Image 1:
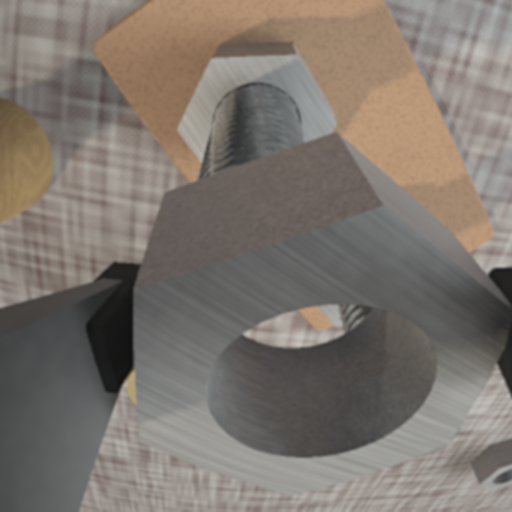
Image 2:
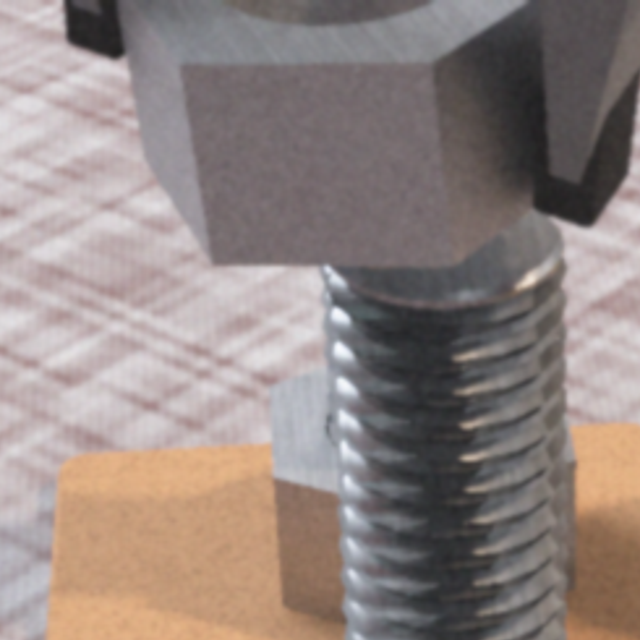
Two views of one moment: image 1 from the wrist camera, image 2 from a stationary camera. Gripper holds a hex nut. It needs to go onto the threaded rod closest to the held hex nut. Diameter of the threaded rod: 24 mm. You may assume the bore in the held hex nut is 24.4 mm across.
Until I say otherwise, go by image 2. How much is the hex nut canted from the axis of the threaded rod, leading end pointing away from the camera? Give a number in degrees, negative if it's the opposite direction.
2
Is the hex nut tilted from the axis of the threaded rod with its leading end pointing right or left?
right
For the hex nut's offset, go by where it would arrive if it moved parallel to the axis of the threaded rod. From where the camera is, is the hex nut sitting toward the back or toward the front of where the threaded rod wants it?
back
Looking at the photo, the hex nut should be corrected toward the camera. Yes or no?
Yes
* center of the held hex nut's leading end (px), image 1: [299, 283]
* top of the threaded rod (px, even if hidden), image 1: [253, 266]
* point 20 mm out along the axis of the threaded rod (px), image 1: [255, 365]
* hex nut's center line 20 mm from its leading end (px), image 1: [324, 391]
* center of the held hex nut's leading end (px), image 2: [370, 163]
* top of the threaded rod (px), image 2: [445, 237]
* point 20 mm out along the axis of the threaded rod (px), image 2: [440, 45]
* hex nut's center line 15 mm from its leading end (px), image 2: [352, 19]
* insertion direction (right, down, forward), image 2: [0.01, 0.81, 0.58]
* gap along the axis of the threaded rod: 7.8 mm
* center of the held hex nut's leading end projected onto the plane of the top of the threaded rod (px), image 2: [373, 236]
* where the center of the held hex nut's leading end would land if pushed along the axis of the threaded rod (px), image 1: [295, 251]
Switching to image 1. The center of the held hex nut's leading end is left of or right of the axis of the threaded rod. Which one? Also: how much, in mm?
right, 6.5 mm
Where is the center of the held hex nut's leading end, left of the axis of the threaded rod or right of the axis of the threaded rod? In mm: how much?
right, 6.5 mm
